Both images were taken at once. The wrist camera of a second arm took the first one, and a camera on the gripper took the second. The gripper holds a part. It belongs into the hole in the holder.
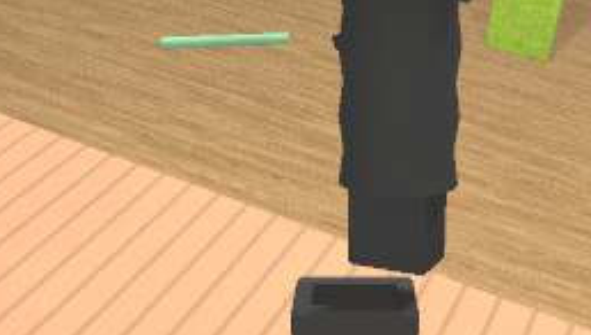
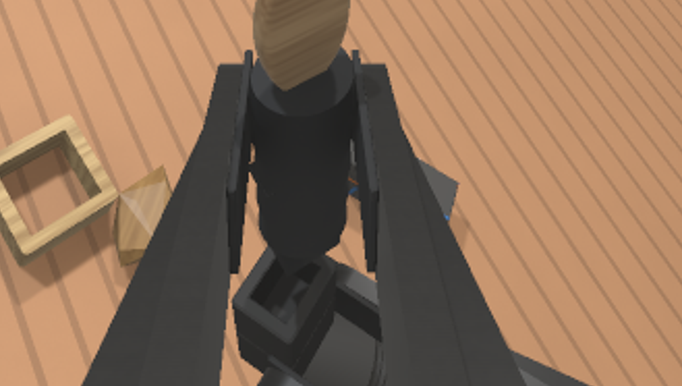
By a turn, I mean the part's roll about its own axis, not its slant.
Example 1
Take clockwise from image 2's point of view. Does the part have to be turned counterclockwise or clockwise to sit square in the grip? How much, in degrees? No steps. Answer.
Clockwise, 31 degrees
